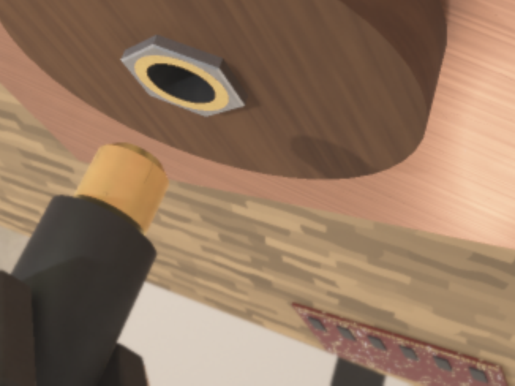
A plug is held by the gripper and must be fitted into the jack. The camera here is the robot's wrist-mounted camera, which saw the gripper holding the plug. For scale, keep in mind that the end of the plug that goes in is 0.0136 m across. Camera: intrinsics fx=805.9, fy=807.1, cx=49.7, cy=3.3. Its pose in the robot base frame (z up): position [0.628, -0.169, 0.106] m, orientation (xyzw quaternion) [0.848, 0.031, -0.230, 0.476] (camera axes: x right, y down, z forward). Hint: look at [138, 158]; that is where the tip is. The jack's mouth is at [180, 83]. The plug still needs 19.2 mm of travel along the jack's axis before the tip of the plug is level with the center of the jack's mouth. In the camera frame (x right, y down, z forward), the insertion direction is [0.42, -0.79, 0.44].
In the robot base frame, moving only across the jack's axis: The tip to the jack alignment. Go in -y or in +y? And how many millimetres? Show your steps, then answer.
Move right ≈ 1.9 mm, along [0.98, -0.21, 0.00]
Move away from the camera ≈ 6.2 mm, along [-0.21, -0.98, 0.00]
y: 1.9 × -0.21 + 6.2 × -0.98 = -6.5 mm
Answer: -y, 6.5 mm

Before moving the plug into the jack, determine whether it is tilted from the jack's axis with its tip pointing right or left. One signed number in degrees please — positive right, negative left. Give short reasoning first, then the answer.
Tip at [138, 158]
30 mm back along its center line: [57, 317]
If it were straight, that would be at [67, 324]
The difference has a component of 11.8 px left
At about 6.44 px/mm, that's 11.8 / 6.44 = 1.8 mm
Its rear end leans asin(1.8 / 30) = 3° that way, so its tip points right
Answer: 3

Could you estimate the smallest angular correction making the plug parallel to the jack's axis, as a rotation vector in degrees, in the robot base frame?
[4, 3, 0]

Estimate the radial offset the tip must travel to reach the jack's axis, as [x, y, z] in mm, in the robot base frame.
[0.6, -6.4, 0.0]

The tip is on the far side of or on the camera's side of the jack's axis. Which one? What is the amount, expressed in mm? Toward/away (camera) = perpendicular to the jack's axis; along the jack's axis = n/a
Camera's side, 6.2 mm

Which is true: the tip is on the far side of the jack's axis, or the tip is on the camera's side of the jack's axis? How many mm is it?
Camera's side, 6.2 mm

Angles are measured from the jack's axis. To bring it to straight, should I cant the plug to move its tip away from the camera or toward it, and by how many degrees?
Tip toward the camera, 3°

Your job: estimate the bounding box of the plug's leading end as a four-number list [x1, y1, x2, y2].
[113, 142, 163, 173]

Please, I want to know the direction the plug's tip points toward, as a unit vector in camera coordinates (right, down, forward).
[0.47, -0.74, 0.47]

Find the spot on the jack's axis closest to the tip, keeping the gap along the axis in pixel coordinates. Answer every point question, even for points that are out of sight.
[143, 172]

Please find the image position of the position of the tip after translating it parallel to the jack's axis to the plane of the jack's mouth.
[176, 66]
